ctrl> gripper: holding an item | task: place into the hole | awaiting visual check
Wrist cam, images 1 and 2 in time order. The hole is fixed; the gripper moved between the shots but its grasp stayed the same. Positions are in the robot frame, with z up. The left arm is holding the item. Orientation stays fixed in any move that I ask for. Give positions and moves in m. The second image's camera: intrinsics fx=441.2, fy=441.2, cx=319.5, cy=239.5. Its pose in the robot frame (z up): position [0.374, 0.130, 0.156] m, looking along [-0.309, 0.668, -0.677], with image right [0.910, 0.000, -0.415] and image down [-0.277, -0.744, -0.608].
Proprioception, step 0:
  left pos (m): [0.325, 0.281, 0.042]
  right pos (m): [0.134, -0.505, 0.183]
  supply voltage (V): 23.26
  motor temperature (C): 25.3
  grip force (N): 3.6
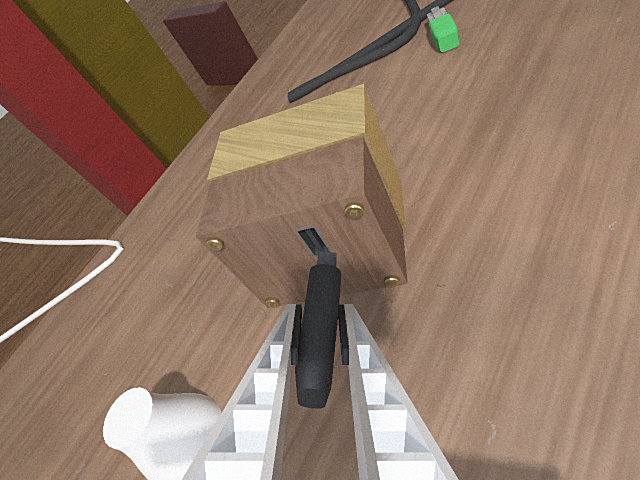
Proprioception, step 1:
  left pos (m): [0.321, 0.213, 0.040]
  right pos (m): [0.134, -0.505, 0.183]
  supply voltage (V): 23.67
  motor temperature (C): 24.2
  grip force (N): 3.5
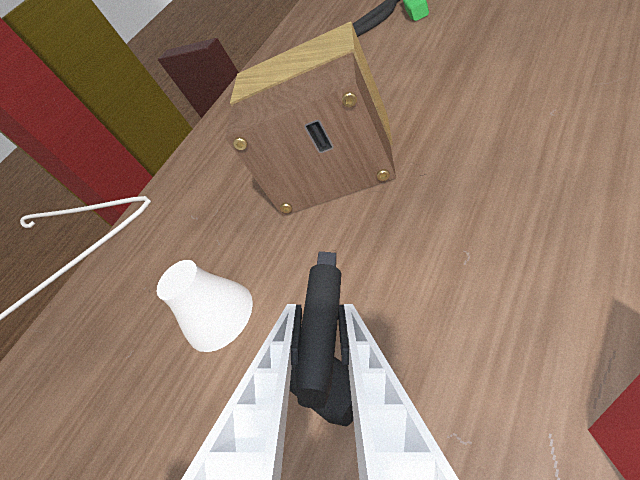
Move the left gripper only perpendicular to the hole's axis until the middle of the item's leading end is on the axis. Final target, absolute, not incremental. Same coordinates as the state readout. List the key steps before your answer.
Now at [0.321, 0.213, 0.040]
Move by [-0.003, 0.000, 0.000]
x: 0.321 - 0.003 = 0.318
y: 0.213 + 0.000 = 0.213
z: 0.040 + 0.000 = 0.040
So: [0.318, 0.213, 0.040]

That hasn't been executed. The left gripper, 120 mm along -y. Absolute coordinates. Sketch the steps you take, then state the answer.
Now at [0.321, 0.213, 0.040]
Move by [0.000, -0.120, 0.000]
x: 0.321 + 0.000 = 0.321
y: 0.213 - 0.120 = 0.093
z: 0.040 + 0.000 = 0.040
So: [0.321, 0.093, 0.040]

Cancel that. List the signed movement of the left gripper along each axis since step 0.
[-0.004, -0.068, -0.002]
